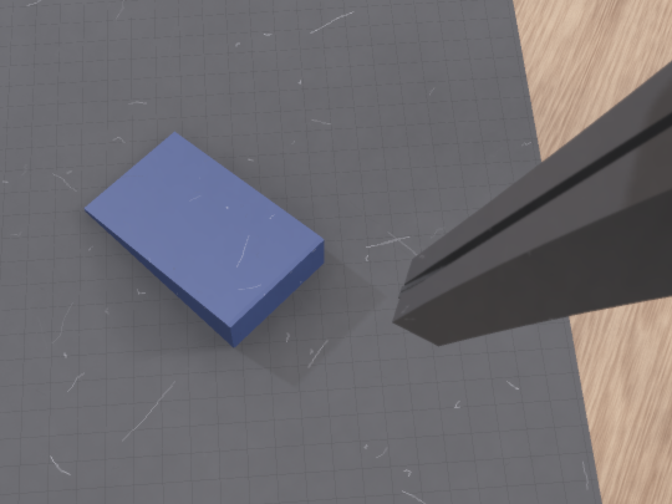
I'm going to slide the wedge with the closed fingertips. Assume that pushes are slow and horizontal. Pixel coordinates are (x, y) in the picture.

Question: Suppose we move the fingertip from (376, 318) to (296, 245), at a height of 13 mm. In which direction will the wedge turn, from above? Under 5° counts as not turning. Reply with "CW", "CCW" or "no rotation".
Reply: CCW
